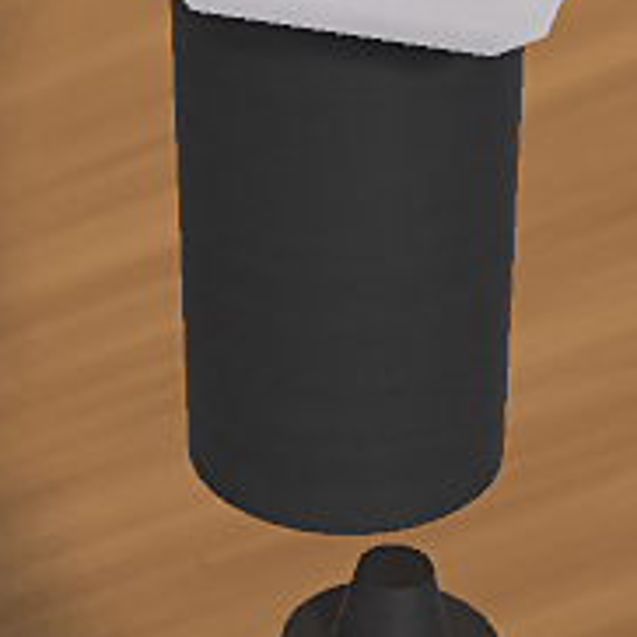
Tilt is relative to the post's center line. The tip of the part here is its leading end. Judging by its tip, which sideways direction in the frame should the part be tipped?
Left
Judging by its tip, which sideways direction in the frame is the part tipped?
Right
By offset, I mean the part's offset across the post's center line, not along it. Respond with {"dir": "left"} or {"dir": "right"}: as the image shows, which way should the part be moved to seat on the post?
{"dir": "right"}
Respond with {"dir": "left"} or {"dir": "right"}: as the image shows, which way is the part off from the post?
{"dir": "left"}
